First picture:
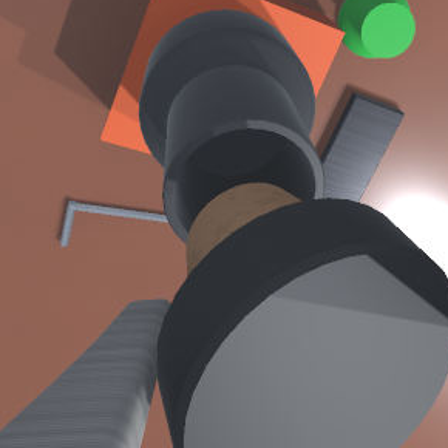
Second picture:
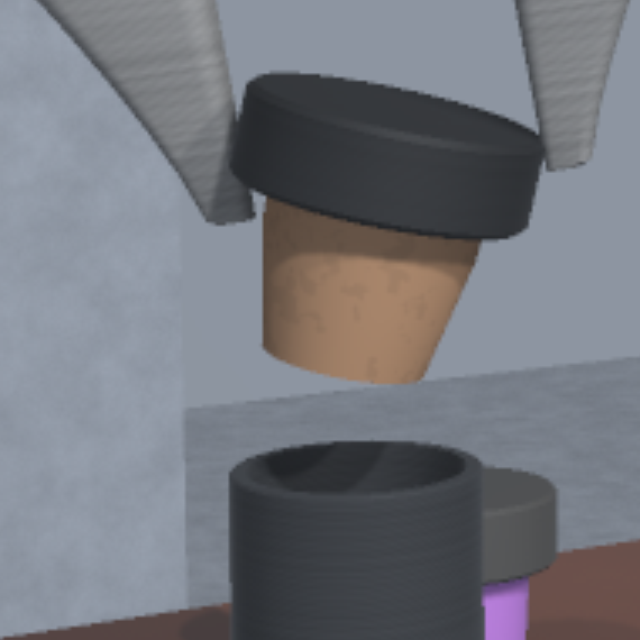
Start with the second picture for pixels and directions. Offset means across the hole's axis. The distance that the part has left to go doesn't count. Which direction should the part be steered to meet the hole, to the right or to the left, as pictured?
It should be steered to the right.

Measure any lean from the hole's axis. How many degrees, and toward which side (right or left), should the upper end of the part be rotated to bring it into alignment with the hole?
13° to the left

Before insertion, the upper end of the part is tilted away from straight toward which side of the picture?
Right

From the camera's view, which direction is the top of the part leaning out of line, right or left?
Right
